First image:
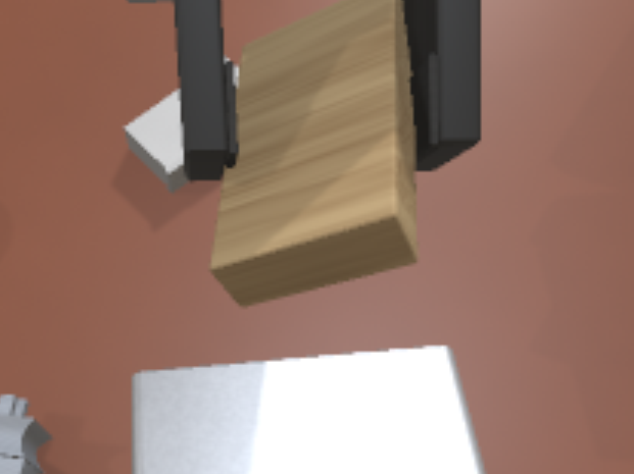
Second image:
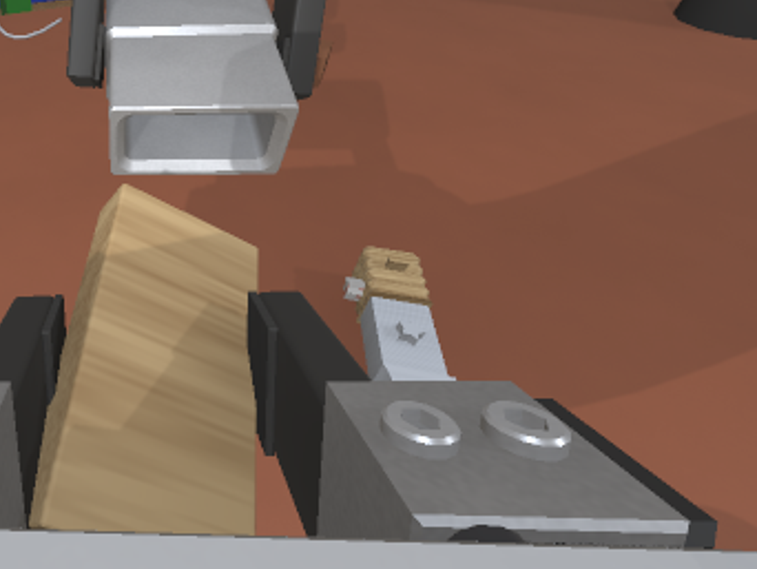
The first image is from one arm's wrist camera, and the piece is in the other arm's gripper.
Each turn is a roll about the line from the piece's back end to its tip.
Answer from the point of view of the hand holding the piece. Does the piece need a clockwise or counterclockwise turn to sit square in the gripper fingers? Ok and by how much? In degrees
Counterclockwise, 30°
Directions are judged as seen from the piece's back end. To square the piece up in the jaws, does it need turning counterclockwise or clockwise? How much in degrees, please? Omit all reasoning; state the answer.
Counterclockwise, 30°
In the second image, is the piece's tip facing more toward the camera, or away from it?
Away
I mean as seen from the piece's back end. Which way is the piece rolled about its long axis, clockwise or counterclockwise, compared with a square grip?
Clockwise
